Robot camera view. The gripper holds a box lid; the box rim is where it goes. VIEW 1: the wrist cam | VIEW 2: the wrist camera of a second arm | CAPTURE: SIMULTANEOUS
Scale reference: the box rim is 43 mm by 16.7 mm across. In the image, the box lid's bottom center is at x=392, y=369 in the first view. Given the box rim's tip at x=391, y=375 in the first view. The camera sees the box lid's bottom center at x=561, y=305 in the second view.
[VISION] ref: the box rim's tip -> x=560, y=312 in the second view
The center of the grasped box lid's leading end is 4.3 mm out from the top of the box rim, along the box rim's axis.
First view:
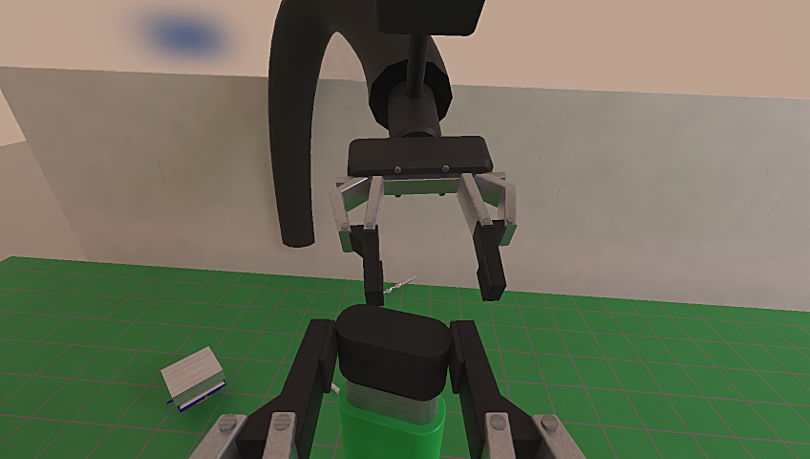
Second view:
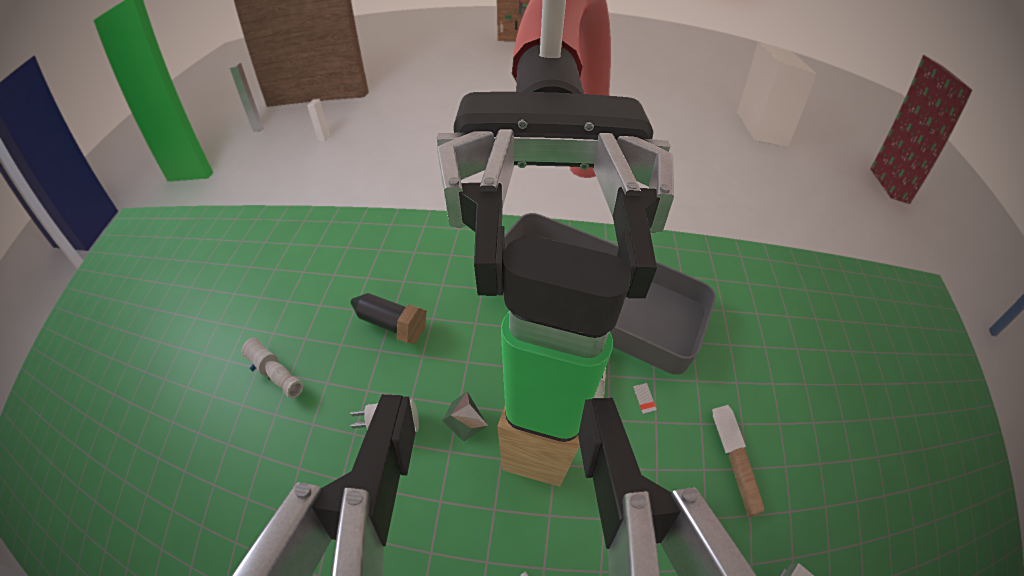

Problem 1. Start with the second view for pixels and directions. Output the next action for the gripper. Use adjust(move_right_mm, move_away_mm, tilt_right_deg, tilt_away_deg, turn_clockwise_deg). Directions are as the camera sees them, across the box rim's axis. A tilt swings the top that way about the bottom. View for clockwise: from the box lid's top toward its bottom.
adjust(0.1, -0.4, 0, 0, 0)
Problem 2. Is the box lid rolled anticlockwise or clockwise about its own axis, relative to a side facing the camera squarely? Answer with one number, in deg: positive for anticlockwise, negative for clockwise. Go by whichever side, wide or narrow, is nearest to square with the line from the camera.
-7
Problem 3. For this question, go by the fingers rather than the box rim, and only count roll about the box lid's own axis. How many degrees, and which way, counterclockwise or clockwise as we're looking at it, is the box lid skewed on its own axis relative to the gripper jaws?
16 degrees clockwise
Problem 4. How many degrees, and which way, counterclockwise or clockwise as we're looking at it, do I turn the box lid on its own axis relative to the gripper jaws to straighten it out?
16 degrees counterclockwise
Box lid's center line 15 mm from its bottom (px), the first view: x=392, y=345
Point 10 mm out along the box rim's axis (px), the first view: x=391, y=359
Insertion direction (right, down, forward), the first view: [-0.03, 0.88, 0.48]
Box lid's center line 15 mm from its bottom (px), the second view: x=564, y=281
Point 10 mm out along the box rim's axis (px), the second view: x=562, y=297
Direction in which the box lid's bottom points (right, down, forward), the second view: [0.01, 0.63, 0.78]
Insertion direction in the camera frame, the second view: [0.01, 0.62, 0.78]
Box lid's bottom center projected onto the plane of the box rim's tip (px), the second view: x=560, y=311
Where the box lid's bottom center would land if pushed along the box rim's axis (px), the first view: x=391, y=376
